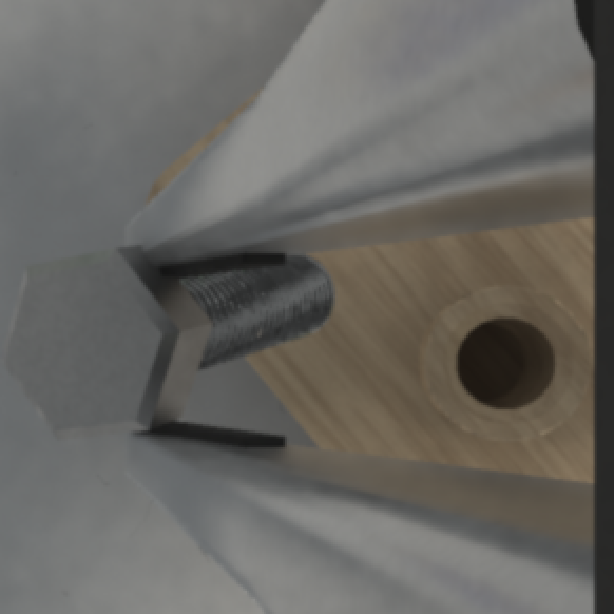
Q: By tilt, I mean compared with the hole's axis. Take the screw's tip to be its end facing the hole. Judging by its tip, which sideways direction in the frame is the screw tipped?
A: Right

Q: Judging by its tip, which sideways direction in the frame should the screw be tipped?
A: Left

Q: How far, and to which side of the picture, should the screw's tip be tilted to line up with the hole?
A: 19° to the left

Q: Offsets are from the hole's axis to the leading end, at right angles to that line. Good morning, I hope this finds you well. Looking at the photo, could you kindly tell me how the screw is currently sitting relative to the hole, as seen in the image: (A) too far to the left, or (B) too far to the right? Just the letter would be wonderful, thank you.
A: A

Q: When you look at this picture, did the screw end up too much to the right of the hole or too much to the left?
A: left

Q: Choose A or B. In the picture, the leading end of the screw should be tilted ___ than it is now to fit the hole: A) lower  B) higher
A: A

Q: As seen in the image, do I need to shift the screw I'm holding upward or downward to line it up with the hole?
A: downward
